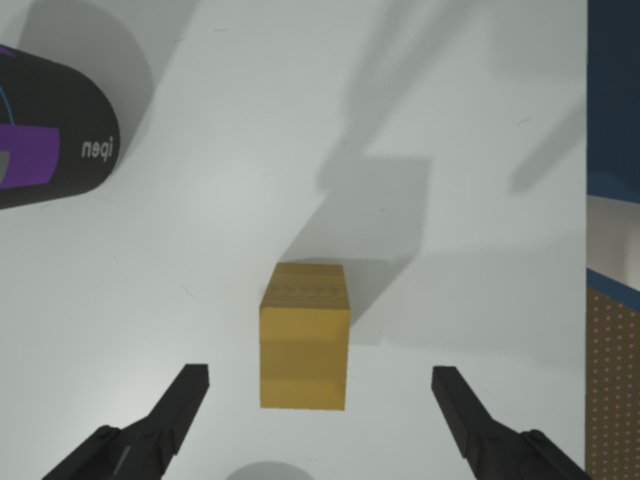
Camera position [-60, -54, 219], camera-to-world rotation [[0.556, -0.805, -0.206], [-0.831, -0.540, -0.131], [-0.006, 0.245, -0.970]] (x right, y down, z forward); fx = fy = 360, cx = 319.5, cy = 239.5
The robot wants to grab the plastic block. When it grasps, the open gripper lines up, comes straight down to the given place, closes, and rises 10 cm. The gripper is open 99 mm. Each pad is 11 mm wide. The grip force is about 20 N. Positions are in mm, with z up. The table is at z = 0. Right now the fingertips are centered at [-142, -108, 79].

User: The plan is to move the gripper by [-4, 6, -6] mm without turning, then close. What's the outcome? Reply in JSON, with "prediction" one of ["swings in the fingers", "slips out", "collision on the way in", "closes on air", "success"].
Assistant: {"prediction": "closes on air"}

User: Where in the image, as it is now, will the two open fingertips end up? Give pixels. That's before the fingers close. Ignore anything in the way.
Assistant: [197, 367] and [412, 370]

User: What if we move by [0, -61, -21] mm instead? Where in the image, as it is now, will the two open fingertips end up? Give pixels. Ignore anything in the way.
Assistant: [322, 406] and [510, 408]

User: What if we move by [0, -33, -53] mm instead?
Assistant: [284, 348] and [449, 350]
